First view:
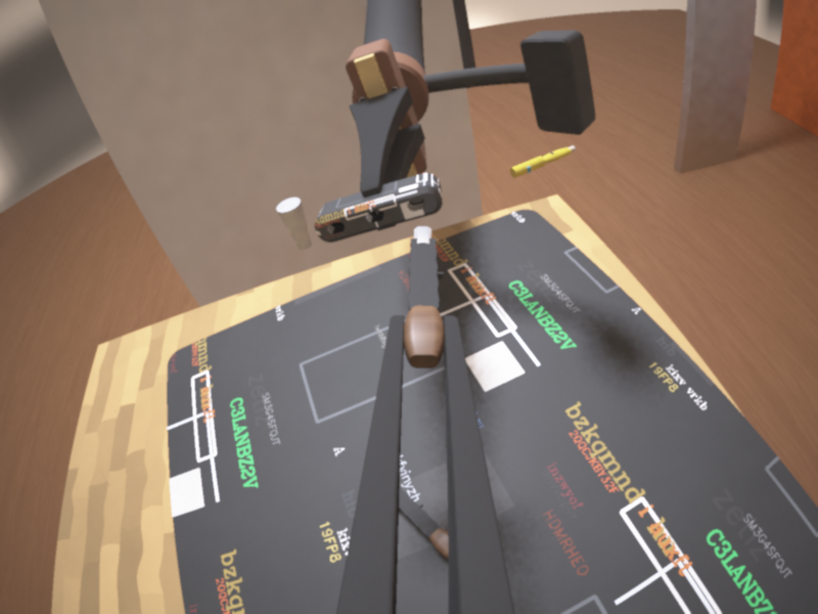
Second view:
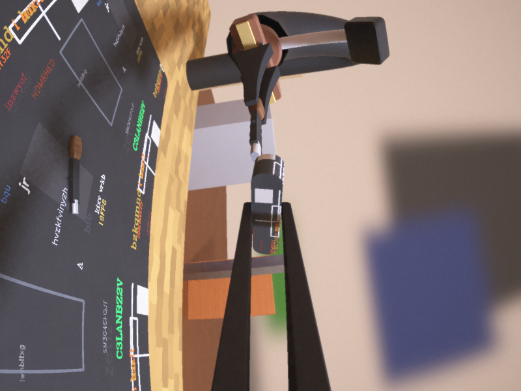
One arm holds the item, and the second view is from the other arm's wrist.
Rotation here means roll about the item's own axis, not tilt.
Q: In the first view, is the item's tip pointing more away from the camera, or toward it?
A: Away
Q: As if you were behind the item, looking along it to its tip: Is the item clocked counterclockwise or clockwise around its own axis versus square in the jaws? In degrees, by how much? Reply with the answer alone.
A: 0.0 deg
